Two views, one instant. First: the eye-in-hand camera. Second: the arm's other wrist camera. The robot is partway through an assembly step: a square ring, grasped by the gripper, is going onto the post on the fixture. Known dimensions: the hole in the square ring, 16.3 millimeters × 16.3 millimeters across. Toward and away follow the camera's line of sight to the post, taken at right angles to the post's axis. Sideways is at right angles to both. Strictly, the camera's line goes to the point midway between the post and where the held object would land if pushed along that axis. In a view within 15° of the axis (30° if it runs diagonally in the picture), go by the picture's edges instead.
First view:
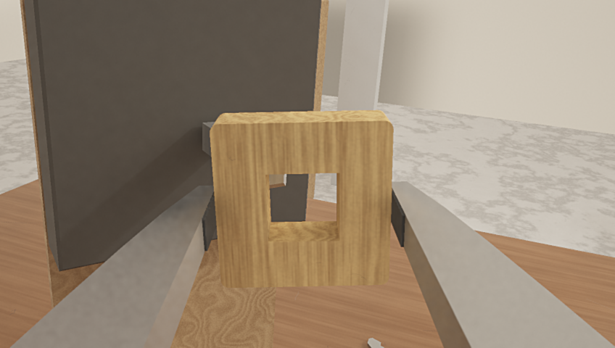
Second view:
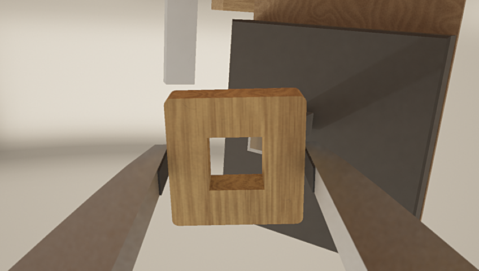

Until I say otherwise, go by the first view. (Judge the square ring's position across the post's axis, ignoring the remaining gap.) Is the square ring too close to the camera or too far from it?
Too far
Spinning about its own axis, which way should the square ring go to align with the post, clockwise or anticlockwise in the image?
It should go clockwise.
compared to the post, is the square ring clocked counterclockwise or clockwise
counterclockwise
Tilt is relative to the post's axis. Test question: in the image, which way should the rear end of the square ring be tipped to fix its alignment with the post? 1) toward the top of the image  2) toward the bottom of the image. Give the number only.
1
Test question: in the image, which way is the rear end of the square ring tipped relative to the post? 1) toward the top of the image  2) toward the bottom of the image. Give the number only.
2
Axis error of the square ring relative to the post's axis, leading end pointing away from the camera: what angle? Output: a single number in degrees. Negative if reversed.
+28
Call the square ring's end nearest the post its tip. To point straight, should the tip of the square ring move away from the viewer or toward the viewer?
toward
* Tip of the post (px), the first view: [275, 174]
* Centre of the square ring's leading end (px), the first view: [303, 190]
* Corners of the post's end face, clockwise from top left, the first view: [267, 166], [284, 164], [283, 182], [266, 185]
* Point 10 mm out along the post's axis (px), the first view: [295, 187]
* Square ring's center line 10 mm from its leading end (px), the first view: [303, 205]
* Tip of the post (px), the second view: [257, 142]
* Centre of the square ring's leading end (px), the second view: [236, 150]
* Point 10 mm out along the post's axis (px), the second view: [242, 149]
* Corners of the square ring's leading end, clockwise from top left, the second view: [169, 90], [300, 87], [297, 205], [177, 207]
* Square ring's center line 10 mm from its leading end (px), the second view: [236, 162]
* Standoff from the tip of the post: 12.4 mm
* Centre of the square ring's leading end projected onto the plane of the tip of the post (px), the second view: [255, 141]
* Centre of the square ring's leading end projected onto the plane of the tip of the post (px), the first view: [278, 174]
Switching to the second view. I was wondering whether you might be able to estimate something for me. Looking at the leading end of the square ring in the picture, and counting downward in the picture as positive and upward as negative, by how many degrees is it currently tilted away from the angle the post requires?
-18°
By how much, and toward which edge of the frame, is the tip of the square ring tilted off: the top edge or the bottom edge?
18° toward the top edge
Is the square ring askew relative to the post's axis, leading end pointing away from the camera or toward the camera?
Away
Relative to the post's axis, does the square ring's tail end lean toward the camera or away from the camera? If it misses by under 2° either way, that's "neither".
Toward
